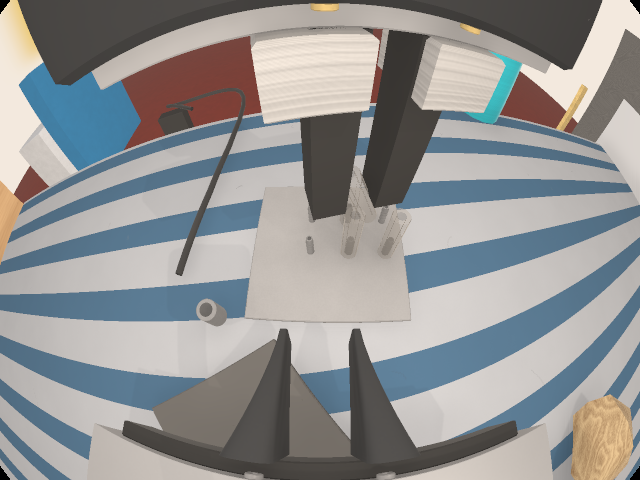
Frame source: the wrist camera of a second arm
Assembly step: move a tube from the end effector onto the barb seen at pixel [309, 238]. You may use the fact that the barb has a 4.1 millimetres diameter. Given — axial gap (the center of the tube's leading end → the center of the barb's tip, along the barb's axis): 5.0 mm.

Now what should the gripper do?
Swing the tube's rear end 20° right and 8° farther from the camera, pivoting on its lower end. Shift the tube 28.0 mm left and 13.8 mm closer to the camera. Then push it straight on.
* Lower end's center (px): [368, 215]
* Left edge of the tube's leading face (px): [359, 215]
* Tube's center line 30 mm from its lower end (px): [352, 180]
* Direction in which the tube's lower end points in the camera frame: [0.37, 0.37, 0.85]
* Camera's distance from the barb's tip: 12.0 cm
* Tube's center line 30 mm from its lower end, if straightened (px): [378, 173]
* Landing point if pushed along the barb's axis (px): [366, 220]
